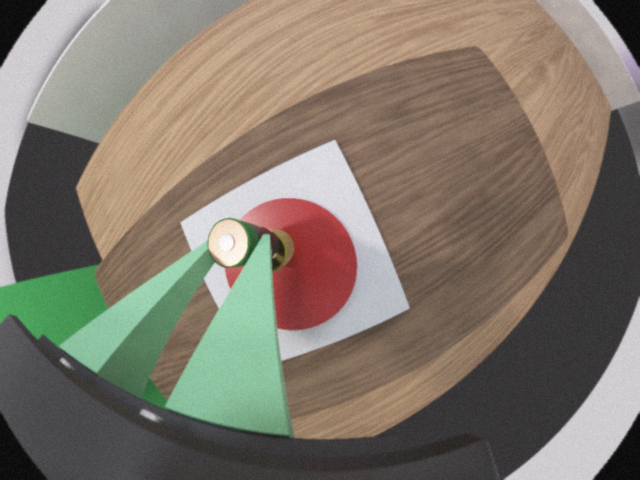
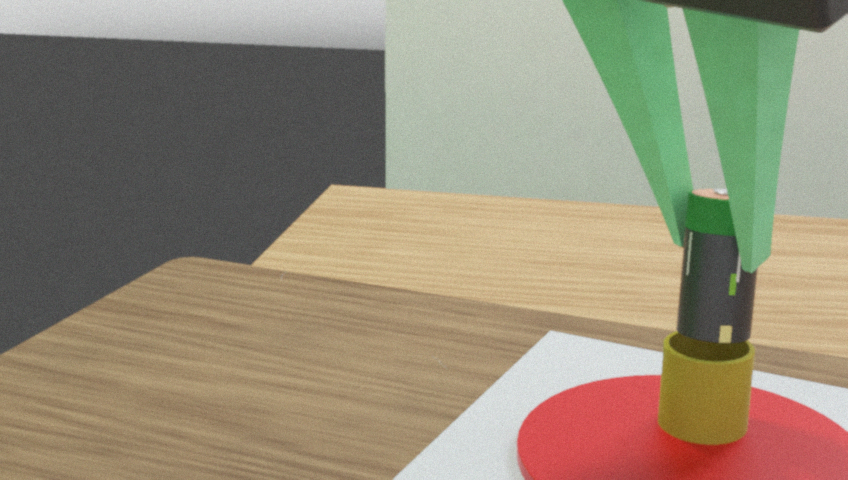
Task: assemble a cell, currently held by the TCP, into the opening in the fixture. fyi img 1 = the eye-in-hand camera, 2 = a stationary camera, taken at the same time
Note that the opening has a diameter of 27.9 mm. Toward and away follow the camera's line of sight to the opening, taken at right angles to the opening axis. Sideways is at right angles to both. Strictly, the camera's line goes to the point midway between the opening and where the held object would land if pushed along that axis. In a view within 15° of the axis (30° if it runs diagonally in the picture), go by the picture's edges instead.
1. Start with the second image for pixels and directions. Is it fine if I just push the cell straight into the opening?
No. Tilt the cell's tail end 8 deg toward the camera, pivoting on its tip. Move the cell 1 mm left and 6 mm toward the camera. Then push it straight in.
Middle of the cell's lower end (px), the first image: (262, 245)
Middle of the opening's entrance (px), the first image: (266, 252)
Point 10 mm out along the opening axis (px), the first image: (262, 254)
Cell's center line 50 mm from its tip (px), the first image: (227, 242)
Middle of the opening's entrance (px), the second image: (709, 345)
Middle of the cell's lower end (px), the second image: (713, 333)
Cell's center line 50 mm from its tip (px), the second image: (726, 194)
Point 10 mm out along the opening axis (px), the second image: (711, 318)
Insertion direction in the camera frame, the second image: [-0.01, 0.95, 0.32]
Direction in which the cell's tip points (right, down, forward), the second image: [-0.05, 0.98, 0.19]
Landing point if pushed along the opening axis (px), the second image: (712, 339)
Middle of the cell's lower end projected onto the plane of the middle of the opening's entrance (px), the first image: (262, 245)

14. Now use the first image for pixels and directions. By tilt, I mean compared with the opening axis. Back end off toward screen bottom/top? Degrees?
Toward screen top, 8°

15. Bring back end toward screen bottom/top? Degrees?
Toward screen bottom, 8°
